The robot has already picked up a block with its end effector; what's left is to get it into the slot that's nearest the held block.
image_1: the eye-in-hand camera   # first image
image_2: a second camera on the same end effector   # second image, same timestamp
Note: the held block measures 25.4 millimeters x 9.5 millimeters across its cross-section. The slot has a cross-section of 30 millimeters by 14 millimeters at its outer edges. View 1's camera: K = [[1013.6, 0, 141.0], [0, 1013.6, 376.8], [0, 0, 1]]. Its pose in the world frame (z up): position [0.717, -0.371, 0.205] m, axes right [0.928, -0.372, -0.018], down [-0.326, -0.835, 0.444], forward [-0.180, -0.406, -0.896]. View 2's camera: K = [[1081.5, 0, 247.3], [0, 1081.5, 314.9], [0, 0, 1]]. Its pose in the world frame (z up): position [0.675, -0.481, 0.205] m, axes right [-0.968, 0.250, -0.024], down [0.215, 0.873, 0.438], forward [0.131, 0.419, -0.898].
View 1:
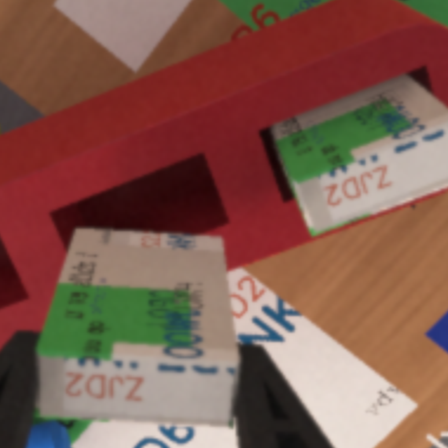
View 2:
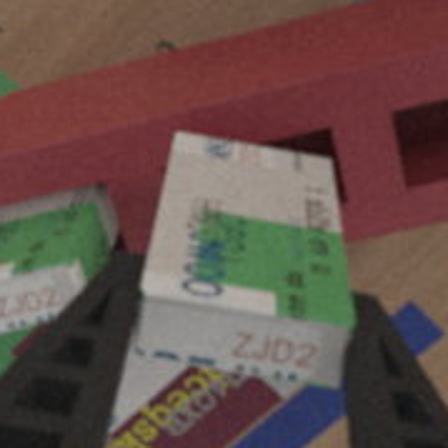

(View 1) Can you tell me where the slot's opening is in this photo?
(139, 217)

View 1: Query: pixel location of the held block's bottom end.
(147, 257)

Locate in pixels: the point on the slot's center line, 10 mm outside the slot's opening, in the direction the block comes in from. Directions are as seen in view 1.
(138, 235)

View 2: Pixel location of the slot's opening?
(255, 185)

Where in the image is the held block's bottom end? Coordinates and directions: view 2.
(248, 171)

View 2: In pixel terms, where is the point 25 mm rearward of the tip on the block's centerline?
(246, 233)

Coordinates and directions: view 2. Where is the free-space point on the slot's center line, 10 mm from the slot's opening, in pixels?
(254, 205)

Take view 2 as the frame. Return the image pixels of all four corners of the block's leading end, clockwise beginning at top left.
(179, 135), (325, 161), (315, 207), (172, 182)

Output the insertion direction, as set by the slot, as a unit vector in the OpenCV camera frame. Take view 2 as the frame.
[0.02, -0.44, 0.90]

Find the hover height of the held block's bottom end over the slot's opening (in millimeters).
7.7

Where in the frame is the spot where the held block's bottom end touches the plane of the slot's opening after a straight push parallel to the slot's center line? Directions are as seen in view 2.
(249, 157)

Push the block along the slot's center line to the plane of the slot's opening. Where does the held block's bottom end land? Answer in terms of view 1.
(148, 243)

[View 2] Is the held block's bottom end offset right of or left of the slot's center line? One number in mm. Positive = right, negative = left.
-1.3

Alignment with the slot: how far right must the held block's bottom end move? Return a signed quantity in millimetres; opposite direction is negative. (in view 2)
1.3

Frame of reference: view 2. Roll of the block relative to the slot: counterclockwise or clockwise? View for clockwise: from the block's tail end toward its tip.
clockwise

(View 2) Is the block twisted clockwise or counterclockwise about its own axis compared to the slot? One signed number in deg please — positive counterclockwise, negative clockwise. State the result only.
-24.8

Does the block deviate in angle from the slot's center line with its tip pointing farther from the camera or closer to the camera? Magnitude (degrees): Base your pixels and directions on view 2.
2.3 degrees closer

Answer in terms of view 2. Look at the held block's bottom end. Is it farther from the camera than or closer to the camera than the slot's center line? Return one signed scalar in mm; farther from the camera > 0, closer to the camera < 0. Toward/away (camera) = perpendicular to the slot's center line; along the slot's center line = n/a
-5.0
